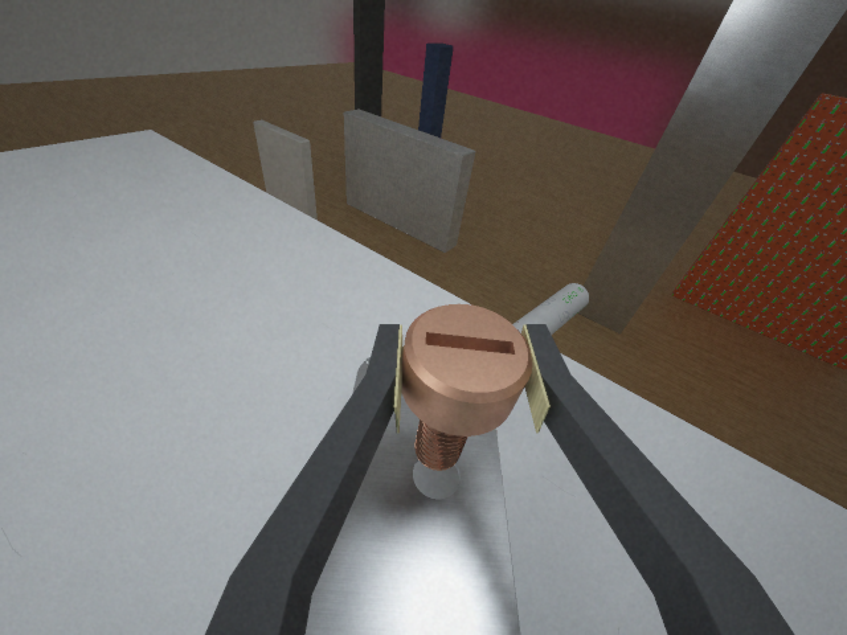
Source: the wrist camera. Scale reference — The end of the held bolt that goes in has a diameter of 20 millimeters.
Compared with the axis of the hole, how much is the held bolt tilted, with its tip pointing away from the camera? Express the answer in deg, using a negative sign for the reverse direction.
+2
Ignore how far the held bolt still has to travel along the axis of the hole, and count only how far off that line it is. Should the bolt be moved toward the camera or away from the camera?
toward the camera
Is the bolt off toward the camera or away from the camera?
away from the camera
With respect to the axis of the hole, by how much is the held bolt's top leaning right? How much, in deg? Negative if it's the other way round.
0
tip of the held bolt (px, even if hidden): (437, 448)
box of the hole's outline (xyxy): [412, 451, 460, 499]
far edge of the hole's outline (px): (442, 453)
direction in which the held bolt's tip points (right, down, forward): [-0.11, 0.70, 0.71]
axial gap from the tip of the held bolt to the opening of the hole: 11.7 mm
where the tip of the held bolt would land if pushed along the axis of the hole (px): (433, 461)
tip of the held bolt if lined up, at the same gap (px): (440, 462)
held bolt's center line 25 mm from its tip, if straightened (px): (446, 416)
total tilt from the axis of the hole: 2°
